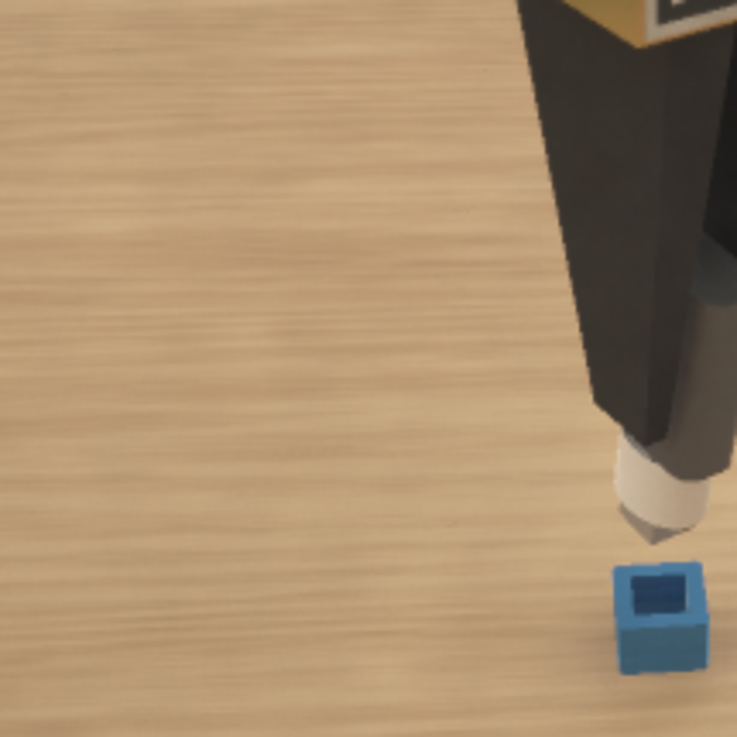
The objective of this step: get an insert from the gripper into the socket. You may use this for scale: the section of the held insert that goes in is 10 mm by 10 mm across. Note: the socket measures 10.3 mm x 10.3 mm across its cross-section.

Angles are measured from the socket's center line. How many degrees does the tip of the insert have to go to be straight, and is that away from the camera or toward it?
2°, toward the camera
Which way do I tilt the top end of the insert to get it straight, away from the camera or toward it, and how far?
Away from the camera, 2 degrees
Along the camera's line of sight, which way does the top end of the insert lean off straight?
Toward the camera
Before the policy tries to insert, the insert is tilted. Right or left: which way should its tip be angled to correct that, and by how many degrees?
Right, 7 degrees
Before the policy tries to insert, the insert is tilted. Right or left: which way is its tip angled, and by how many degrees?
Left, 7 degrees
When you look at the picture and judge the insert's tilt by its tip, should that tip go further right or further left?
The tip should go further right.
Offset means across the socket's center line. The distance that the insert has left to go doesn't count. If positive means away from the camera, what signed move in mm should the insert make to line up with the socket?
-4.8 mm
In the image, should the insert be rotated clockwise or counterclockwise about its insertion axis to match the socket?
clockwise
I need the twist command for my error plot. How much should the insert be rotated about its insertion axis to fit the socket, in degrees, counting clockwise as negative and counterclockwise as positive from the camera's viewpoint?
-32°
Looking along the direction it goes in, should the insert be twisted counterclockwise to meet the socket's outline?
No.
